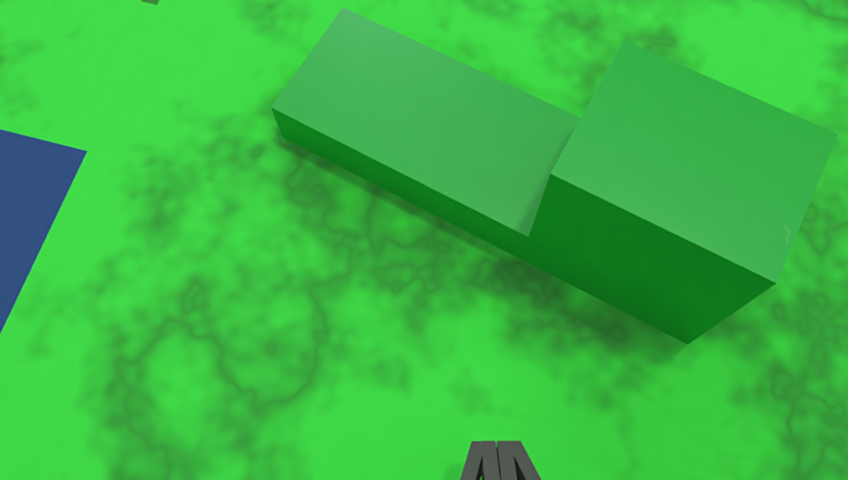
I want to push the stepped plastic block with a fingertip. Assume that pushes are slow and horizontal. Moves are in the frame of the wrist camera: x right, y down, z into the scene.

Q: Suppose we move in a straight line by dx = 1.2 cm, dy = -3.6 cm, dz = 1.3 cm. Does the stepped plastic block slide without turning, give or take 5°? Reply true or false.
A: true
